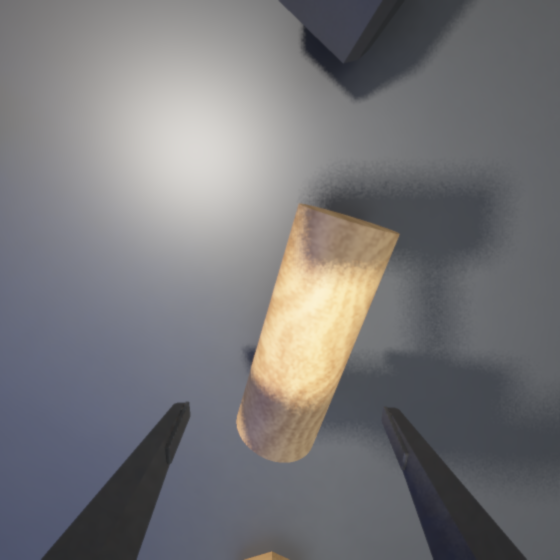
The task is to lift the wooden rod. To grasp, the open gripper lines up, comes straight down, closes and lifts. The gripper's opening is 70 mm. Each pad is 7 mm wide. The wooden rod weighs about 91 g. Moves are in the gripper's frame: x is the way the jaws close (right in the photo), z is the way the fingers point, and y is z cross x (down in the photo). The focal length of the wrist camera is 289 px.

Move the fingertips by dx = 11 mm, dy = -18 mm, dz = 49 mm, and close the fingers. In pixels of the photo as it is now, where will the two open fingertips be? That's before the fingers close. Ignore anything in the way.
[239, 308] and [377, 311]

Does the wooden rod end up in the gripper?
Yes.

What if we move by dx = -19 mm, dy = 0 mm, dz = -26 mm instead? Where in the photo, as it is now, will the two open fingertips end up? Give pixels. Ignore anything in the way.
[92, 476] and [342, 482]

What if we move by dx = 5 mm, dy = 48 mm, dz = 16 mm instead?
[218, 466] and [367, 470]

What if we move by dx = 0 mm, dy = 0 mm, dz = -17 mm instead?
[173, 448] and [399, 454]
